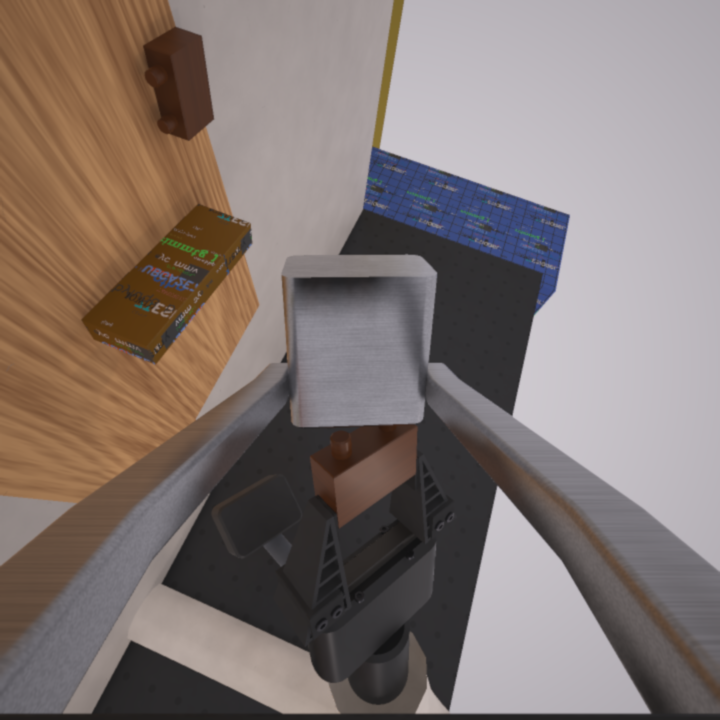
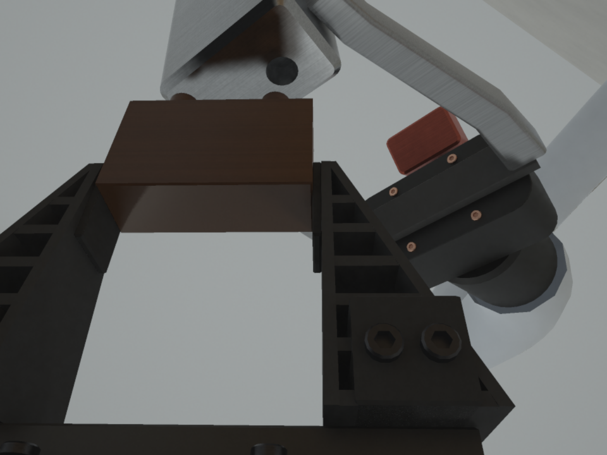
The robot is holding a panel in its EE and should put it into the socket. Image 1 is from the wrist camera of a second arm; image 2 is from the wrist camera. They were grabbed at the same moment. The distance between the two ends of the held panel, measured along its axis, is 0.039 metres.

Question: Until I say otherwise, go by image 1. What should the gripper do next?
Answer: Tilt the panel's tail end 3° left and 5° to the near side, pivoting on its leading end. Roll it 35° counterclockwise, as seen from its tail end. Move the panel 6.5 mm to the near side. Then push it straight in.

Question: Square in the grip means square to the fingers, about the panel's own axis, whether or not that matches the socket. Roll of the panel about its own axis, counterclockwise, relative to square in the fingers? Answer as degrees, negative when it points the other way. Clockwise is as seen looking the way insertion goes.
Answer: 0
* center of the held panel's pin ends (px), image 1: (364, 422)
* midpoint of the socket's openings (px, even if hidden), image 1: (364, 411)
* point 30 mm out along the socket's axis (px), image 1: (362, 472)
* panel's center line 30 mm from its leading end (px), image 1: (367, 475)
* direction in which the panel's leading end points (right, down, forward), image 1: [-0.05, -0.86, -0.52]
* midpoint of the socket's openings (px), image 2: (248, 95)
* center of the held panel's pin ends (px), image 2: (230, 103)
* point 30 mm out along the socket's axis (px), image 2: (249, 167)
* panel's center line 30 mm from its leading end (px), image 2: (215, 181)
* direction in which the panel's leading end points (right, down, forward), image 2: [0.02, -0.77, 0.63]
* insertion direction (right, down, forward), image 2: [-0.08, -0.79, 0.61]
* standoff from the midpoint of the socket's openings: 9.5 mm
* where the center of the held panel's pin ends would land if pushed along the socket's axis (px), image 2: (230, 82)
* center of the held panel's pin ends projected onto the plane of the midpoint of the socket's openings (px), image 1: (365, 402)

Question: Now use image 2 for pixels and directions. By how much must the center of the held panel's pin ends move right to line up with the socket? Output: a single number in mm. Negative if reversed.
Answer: +5.1

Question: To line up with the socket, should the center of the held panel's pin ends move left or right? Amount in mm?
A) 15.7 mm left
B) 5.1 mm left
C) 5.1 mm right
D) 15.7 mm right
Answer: C

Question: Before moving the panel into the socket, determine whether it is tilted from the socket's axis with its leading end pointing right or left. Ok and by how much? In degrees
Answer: right, 6°

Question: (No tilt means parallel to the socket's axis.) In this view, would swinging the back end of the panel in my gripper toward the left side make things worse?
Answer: Yes
